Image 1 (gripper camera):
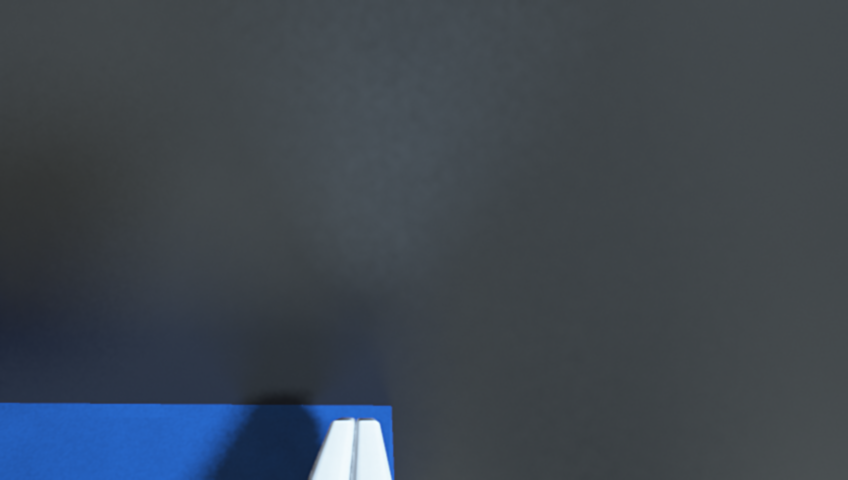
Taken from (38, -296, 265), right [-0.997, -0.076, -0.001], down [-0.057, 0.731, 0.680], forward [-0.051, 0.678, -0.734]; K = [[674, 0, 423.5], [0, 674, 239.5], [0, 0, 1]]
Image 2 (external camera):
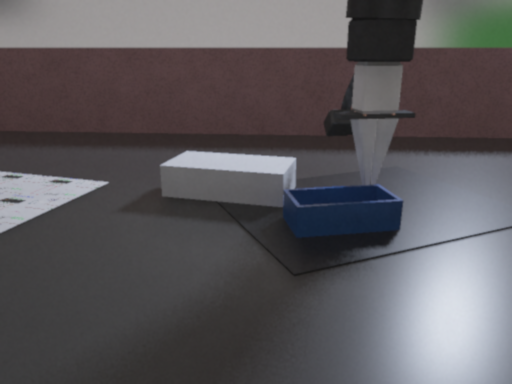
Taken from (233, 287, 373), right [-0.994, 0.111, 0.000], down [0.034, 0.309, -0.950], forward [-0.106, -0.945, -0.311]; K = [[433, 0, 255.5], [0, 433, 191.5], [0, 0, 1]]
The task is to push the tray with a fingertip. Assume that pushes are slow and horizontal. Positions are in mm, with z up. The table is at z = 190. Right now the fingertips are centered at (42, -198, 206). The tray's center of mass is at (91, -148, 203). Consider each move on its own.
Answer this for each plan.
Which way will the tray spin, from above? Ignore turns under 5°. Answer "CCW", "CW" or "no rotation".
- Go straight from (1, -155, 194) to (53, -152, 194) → no rotation
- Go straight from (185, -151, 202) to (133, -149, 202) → no rotation
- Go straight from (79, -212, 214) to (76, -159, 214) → CW
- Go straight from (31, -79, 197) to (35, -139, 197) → CCW
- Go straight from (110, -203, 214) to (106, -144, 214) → CCW
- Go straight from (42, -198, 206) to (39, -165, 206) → CW
